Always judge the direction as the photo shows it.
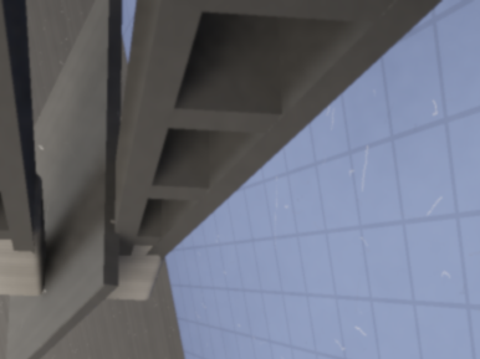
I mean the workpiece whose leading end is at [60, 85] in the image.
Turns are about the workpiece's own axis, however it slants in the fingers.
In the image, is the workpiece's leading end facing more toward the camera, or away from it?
away

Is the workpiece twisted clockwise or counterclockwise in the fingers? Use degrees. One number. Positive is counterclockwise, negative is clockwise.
-18

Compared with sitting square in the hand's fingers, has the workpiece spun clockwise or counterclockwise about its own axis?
clockwise
